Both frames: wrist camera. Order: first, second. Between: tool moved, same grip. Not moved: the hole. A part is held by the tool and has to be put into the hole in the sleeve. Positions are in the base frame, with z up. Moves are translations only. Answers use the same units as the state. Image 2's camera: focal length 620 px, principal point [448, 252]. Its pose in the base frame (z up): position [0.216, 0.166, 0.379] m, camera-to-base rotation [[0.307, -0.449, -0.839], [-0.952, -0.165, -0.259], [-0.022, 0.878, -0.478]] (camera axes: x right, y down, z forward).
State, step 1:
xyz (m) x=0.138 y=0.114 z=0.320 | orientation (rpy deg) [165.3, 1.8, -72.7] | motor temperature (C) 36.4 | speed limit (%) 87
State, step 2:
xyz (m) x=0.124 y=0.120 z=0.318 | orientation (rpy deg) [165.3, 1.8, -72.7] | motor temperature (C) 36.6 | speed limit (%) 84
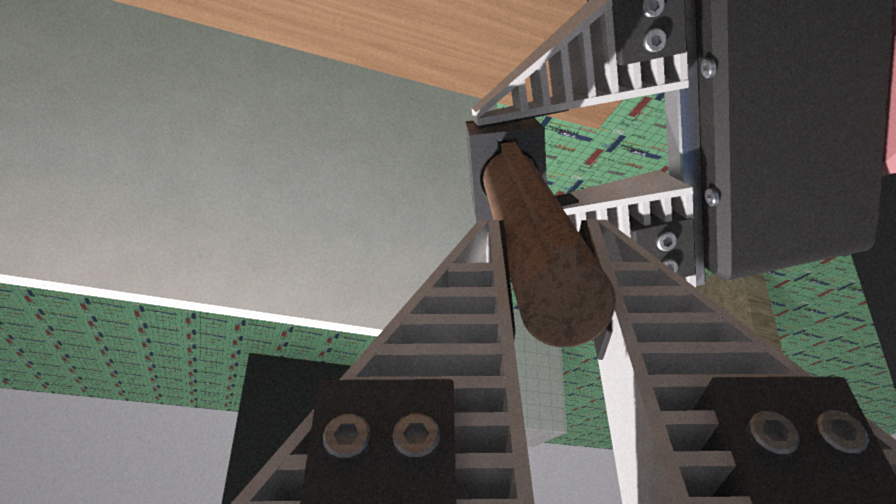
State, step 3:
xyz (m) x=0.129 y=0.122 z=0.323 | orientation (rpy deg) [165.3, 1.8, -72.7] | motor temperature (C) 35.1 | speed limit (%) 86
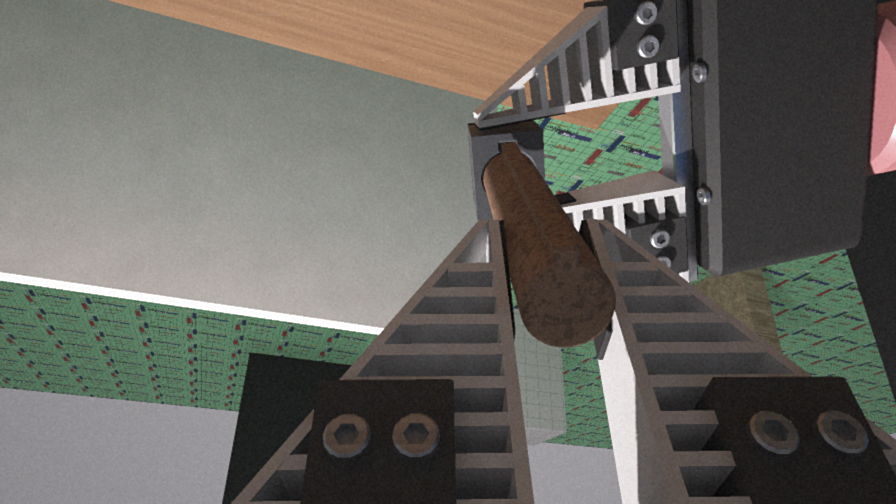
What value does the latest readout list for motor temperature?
35.1 C
